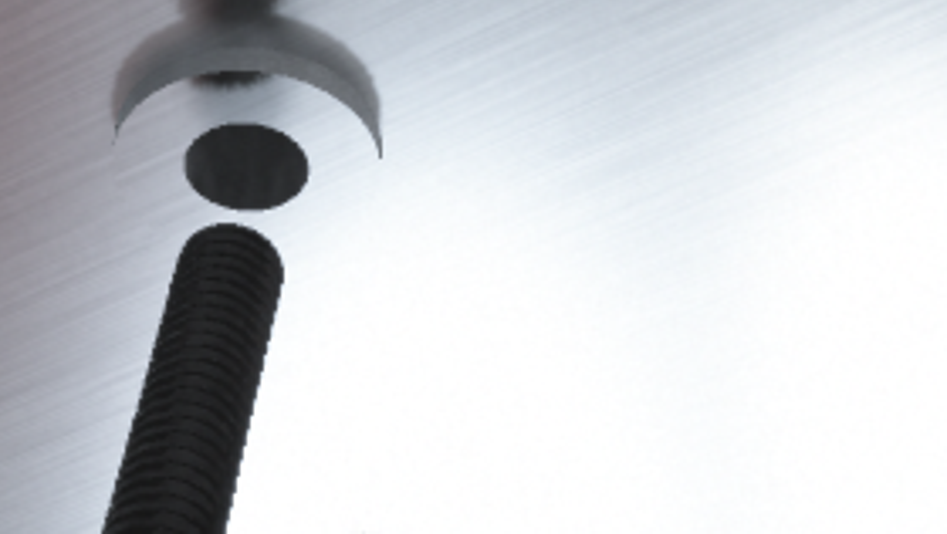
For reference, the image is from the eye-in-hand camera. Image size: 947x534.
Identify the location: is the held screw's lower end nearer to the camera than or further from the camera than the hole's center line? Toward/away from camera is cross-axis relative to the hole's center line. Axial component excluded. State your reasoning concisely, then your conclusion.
Leading end at (232, 265), hole at (246, 167)
Gap along the axis ≈ 6.0 mm
Pushed straight in, it lands at (238, 183)
Its miss has a component of 16.9 px further from the camera
Scale that way ≈ 12.4 px/mm
Offset = 16.9 / 12.4 = 1.4 mm
So: Further
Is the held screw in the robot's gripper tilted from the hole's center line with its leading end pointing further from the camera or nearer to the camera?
Further
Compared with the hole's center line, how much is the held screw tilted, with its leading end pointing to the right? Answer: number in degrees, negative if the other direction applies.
+6
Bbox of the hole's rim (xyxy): [183, 123, 309, 211]
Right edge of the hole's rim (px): (309, 172)
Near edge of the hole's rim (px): (249, 123)
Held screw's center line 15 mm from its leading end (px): (186, 445)
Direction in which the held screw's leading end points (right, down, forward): [0.15, -0.39, 0.91]
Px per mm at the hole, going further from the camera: 12.5
